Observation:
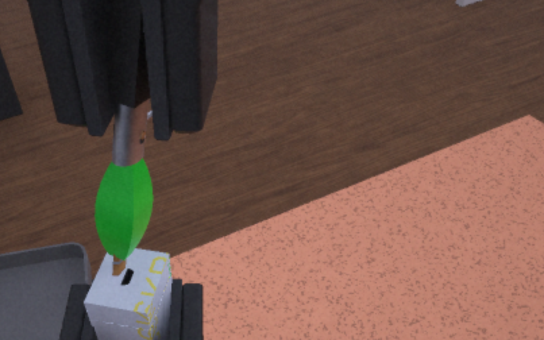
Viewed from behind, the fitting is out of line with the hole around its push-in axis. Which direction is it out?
Clockwise
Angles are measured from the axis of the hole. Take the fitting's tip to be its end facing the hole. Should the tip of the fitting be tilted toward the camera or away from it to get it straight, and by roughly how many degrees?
Away from the camera, 7°
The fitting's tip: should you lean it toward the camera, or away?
away
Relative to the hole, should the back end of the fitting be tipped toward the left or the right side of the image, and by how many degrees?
Toward the left side, 13 degrees
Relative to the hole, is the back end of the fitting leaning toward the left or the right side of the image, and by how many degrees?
Toward the right side, 13 degrees
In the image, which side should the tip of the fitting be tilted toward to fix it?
Right
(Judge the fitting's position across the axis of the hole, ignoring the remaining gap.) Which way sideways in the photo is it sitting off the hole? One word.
left
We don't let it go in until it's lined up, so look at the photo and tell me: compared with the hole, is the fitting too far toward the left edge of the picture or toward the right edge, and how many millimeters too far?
Toward the left edge, 1.4 mm
